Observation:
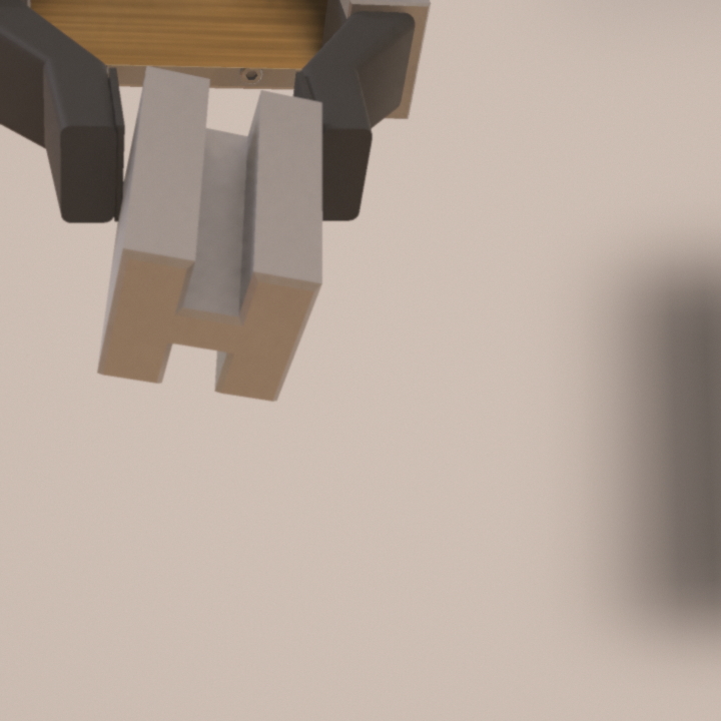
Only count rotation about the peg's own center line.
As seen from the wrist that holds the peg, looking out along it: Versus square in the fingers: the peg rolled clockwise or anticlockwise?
Anticlockwise
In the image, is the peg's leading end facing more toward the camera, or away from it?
Toward
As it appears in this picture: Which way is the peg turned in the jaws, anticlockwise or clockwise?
Clockwise
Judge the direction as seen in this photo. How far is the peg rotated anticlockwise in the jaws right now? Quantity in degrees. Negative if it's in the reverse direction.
-6
